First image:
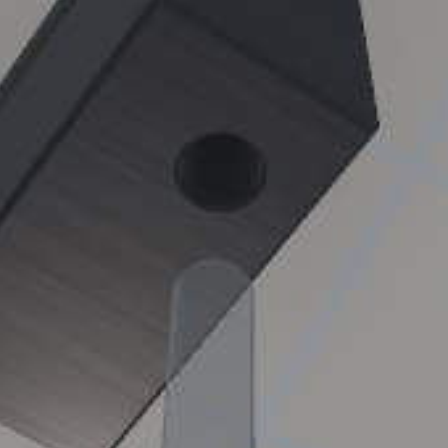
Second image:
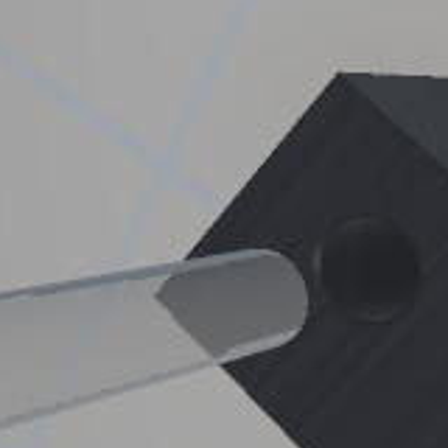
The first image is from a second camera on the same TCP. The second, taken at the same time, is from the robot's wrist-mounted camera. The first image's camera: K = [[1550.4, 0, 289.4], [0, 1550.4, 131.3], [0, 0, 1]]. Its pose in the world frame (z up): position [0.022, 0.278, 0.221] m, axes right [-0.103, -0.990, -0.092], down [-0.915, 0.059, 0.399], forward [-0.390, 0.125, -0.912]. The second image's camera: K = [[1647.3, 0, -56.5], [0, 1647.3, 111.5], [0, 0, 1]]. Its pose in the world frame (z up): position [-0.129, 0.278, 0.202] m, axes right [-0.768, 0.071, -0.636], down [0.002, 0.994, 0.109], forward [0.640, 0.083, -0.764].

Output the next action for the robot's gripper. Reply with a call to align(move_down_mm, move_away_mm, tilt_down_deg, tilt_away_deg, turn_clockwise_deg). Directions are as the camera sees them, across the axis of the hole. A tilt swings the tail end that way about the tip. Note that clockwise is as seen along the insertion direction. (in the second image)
align(-0.4, 0.0, 0, 0, 0)
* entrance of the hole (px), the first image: [220, 172]
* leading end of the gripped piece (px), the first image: [213, 290]
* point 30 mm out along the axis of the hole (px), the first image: [216, 313]
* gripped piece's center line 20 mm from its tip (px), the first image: [209, 407]
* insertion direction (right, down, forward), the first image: [-0.02, -0.47, 0.88]
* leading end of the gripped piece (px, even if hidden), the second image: [264, 297]
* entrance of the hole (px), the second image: [367, 269]
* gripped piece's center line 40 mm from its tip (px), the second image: [25, 354]
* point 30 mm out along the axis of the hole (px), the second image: [242, 298]
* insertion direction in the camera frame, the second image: [0.57, 0.00, 0.82]
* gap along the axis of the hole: 25.5 mm
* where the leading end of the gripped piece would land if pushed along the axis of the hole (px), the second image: [367, 273]
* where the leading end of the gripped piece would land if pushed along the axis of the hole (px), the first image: [217, 173]
